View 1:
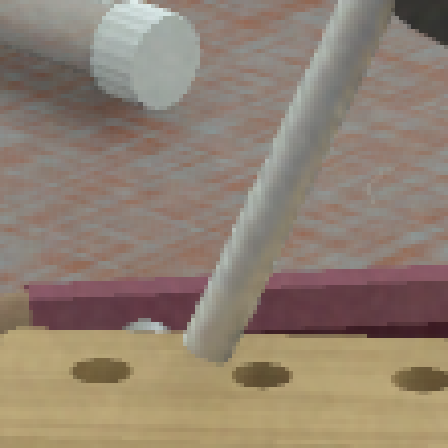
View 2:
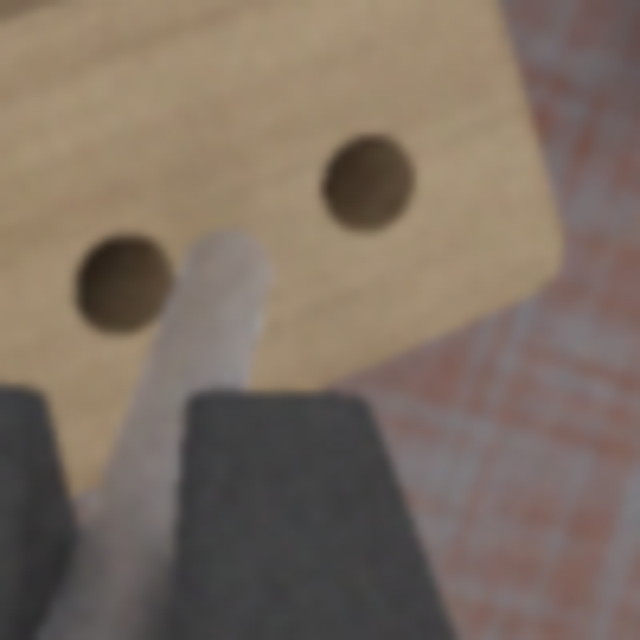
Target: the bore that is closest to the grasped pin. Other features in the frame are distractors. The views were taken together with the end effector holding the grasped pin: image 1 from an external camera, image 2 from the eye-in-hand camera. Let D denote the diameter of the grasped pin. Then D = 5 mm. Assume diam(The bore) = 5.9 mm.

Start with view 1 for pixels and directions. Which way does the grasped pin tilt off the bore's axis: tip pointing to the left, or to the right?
Left
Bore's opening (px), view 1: [261, 375]
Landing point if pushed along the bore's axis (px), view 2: [213, 262]
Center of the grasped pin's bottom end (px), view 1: [207, 347]
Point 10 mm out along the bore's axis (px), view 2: [177, 334]
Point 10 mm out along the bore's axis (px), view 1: [262, 277]
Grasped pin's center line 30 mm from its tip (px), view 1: [329, 86]
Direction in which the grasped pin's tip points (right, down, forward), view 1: [-0.38, 0.70, 0.60]
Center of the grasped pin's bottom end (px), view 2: [227, 273]
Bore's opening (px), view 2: [123, 284]
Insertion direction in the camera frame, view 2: [-0.37, -0.07, 0.93]
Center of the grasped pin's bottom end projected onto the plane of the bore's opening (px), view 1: [207, 370]
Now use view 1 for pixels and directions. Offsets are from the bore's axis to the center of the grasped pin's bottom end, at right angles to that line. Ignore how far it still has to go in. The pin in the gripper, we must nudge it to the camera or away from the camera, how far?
To the camera, 1 mm.
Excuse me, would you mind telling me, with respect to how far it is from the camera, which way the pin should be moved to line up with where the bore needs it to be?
Nearer the camera
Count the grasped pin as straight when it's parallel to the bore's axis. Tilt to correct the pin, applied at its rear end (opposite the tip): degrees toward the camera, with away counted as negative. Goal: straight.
-9°
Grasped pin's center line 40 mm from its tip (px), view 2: [142, 546]
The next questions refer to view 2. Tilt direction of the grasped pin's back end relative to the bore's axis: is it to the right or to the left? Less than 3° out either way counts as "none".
Left
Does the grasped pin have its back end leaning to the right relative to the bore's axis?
No
